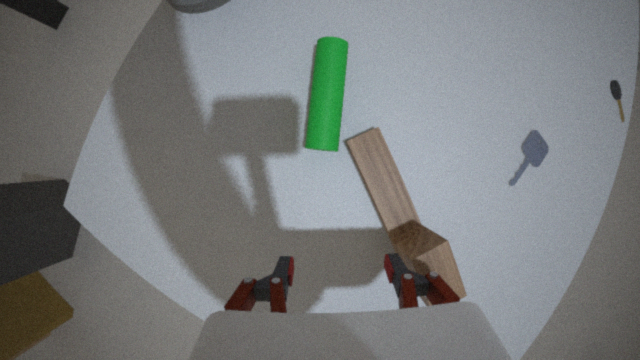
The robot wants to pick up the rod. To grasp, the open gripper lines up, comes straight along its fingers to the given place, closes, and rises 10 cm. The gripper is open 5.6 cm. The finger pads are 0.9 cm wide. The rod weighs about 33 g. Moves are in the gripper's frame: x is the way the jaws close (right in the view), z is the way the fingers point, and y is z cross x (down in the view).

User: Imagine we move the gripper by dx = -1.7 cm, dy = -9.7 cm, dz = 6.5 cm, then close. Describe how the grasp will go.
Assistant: It's held firmly, and lifts cleanly.
